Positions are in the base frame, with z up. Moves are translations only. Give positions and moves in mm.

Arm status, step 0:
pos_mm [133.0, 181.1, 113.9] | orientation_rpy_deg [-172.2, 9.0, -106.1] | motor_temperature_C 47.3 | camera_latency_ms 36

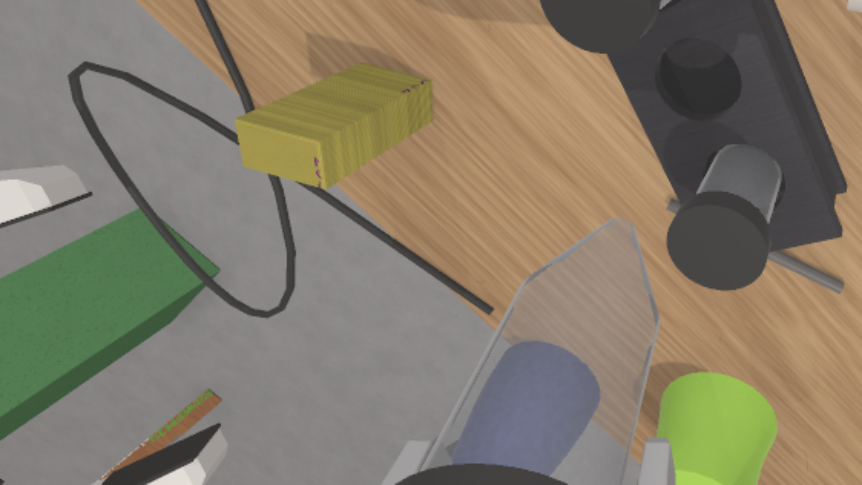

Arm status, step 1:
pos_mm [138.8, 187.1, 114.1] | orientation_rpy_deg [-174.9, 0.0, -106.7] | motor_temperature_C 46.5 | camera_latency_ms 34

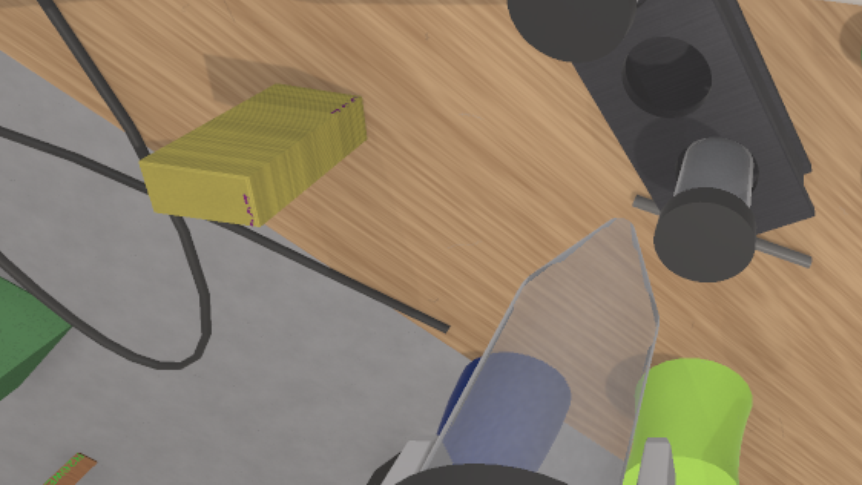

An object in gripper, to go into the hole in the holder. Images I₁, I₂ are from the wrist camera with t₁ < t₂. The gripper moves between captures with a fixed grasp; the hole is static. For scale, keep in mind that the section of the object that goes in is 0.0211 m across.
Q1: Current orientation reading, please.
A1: [-174.9, 0.0, -106.7]

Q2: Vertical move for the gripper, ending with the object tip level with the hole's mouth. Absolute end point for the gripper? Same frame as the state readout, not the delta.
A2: [138.8, 187.1, 51.2]

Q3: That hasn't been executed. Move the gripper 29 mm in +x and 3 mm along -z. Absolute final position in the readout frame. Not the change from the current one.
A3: [167.8, 187.1, 111.1]

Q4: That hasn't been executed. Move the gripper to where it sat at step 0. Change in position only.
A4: [-5.8, -6.0, -0.2]
